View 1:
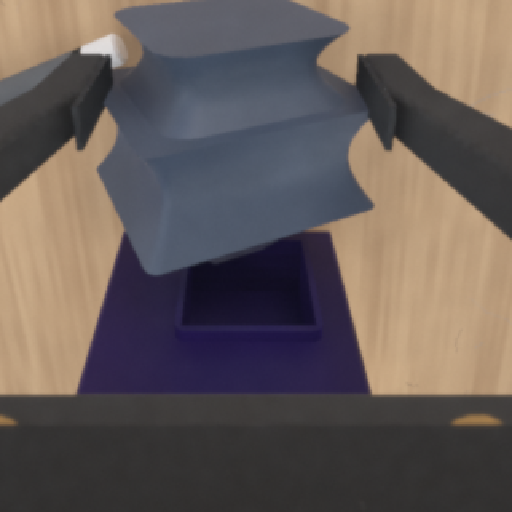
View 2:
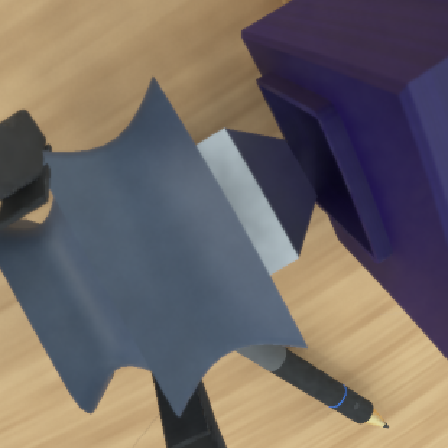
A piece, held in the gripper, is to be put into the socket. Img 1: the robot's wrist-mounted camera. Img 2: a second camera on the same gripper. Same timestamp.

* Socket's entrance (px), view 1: (247, 278)
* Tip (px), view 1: (228, 241)
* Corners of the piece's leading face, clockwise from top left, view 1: (195, 234), (239, 221), (262, 249), (215, 263)
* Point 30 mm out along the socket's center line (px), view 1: (248, 173)
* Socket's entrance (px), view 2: (315, 165)
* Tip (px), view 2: (296, 169)
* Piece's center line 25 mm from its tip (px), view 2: (198, 227)
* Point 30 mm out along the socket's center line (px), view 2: (185, 244)
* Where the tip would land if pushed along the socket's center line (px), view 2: (301, 166)
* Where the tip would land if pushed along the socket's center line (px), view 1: (228, 246)

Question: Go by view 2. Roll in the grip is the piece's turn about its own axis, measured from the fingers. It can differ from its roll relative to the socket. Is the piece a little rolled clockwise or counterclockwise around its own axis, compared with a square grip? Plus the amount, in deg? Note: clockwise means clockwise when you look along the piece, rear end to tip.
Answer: Counterclockwise, 25.2 deg

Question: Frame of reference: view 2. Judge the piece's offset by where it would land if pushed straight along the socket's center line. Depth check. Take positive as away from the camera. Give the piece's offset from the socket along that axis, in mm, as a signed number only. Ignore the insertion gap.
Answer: +13.6

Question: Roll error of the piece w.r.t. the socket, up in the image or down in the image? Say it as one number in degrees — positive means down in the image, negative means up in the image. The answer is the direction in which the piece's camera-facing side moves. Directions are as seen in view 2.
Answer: -25.2

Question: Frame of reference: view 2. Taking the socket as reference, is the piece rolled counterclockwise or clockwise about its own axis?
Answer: Counterclockwise

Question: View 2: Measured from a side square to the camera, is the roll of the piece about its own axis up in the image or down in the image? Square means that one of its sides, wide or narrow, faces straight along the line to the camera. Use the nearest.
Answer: Down

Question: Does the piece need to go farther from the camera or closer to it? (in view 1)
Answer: Closer to the camera, by 12.7 mm.

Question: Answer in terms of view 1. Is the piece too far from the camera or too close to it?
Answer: Too far from the camera, by 12.7 mm.
